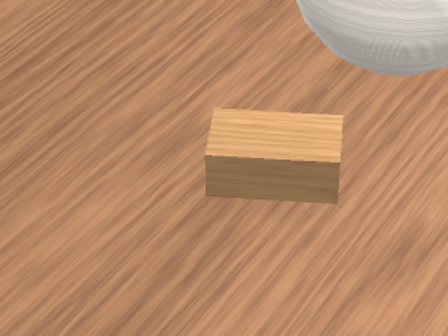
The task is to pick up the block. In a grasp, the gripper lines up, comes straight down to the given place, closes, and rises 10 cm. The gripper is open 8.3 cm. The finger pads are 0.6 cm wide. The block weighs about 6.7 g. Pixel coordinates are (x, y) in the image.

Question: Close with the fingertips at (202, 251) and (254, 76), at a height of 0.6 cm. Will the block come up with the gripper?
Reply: Yes.
